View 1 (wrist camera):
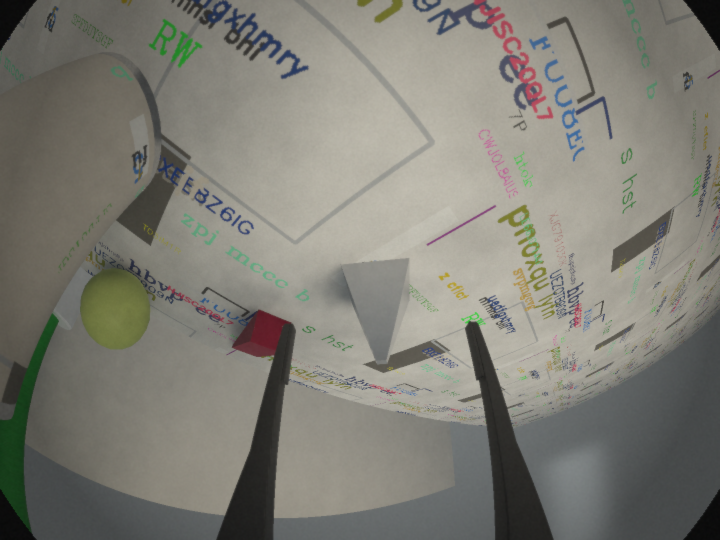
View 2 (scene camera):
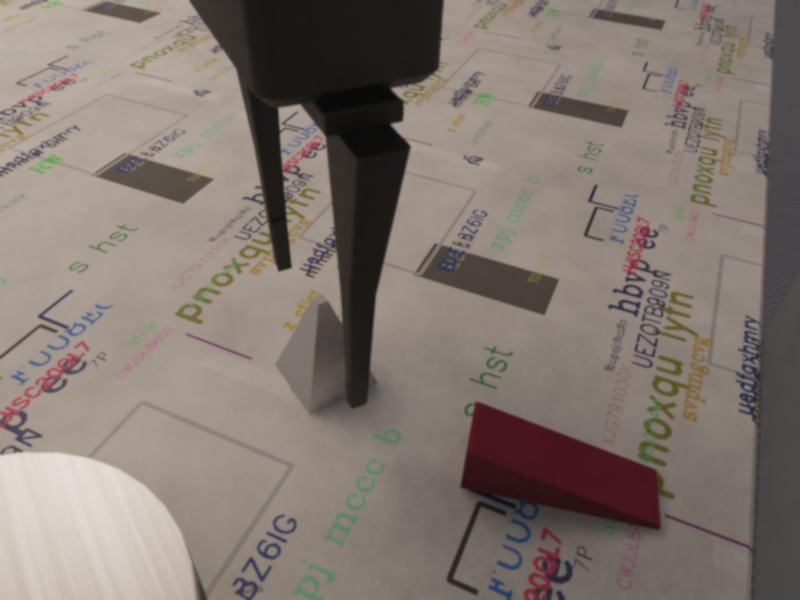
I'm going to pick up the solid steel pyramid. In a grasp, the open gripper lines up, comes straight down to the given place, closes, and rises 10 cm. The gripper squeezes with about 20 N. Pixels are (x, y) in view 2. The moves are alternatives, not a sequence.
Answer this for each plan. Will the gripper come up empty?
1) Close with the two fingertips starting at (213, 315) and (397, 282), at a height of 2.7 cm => Yes.
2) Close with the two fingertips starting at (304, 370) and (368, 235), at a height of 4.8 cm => Yes.
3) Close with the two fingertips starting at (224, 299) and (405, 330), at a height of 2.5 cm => Yes.
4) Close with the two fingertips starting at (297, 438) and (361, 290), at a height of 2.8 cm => Yes.
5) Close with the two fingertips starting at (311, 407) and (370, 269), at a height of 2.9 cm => Yes.
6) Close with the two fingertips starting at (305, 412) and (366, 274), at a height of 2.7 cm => Yes.
